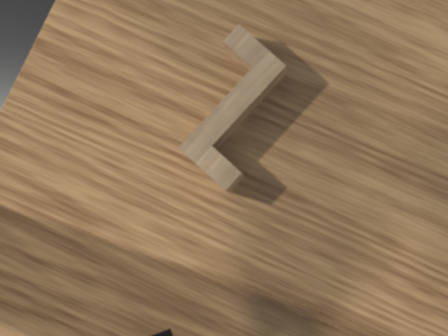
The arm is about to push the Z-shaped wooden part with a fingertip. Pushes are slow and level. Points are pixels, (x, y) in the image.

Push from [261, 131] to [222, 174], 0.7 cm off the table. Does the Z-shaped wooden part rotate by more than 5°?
Yes.
